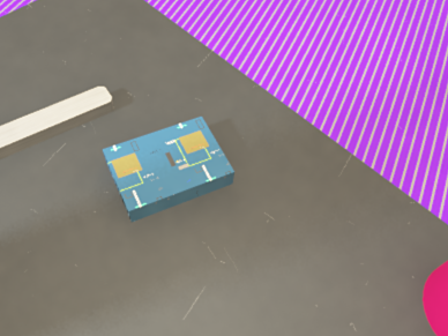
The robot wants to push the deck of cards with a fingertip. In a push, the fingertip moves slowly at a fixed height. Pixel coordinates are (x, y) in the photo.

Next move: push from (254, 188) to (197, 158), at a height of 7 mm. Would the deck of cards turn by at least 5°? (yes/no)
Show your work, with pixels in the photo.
In the photo, it goes mostly left.
The center of mass is at (168, 166).
The push's line passes above the center of mass.
Pushing left, above the center of mass, turns it counterclockwise.
Answer: yes
